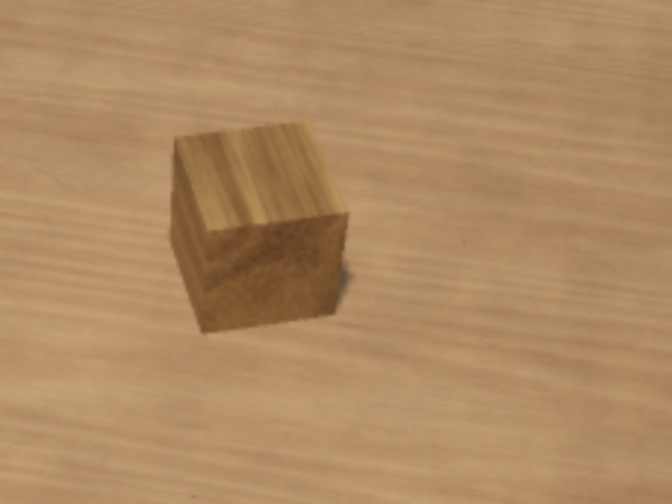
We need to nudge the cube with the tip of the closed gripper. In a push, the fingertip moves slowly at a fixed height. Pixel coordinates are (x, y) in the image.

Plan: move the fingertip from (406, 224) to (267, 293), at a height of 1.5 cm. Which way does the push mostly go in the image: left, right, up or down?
left

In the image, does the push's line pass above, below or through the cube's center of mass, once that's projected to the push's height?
Below it

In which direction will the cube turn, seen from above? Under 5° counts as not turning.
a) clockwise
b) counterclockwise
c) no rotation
a
